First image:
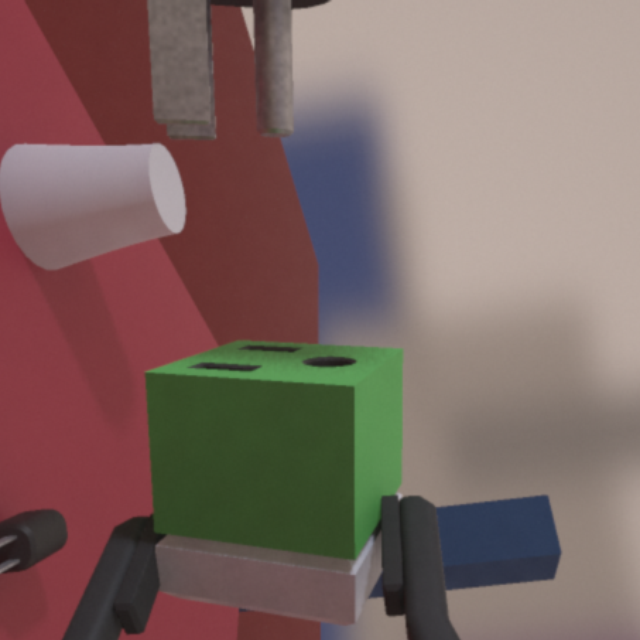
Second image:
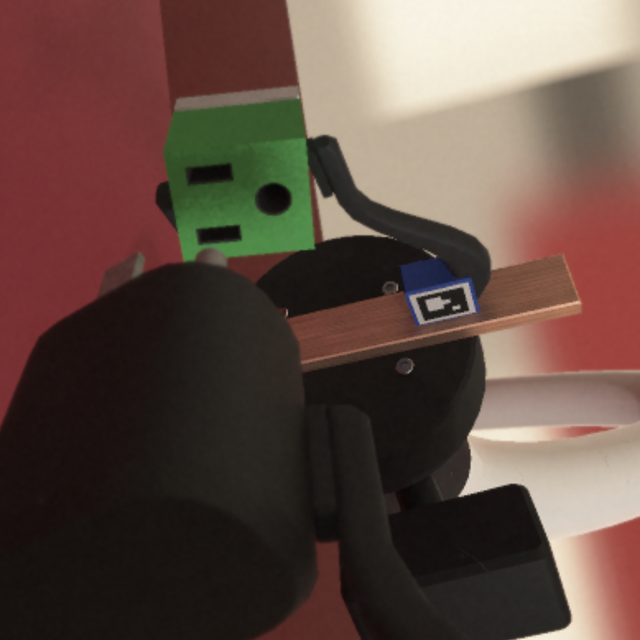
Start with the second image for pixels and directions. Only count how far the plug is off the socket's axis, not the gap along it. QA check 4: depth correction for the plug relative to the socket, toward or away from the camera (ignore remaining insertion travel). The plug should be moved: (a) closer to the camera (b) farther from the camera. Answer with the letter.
b

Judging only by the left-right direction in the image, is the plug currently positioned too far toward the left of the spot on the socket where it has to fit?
Yes

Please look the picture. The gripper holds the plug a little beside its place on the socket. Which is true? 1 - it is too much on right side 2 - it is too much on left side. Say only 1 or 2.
2

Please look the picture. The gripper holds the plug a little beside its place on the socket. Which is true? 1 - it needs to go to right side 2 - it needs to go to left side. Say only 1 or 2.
1

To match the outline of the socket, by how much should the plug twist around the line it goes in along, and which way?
Clockwise, 27°.

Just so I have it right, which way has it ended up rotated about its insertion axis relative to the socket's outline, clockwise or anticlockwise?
Anticlockwise
